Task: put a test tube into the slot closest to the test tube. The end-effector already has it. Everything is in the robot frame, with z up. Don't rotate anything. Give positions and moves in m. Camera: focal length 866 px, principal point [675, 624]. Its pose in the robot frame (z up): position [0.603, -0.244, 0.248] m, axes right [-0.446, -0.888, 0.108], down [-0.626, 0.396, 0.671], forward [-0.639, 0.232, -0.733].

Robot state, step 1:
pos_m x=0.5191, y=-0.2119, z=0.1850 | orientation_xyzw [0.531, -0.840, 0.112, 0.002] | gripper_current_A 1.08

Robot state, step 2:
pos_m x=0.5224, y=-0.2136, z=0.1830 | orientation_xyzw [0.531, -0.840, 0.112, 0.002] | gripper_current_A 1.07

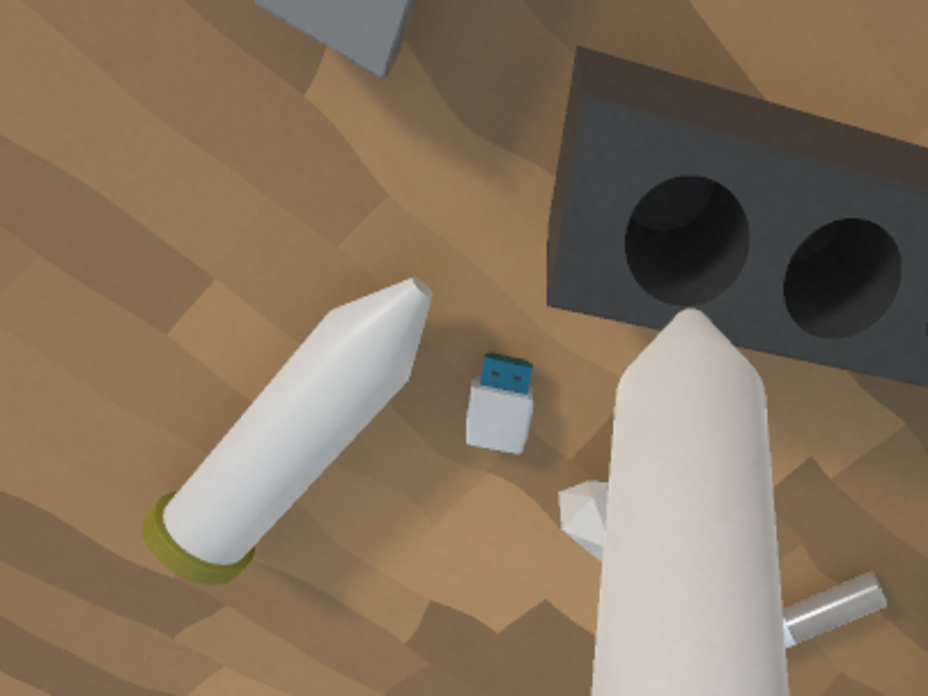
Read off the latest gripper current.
1.07 A
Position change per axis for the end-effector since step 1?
x=0.0033, y=-0.0017, z=-0.0020
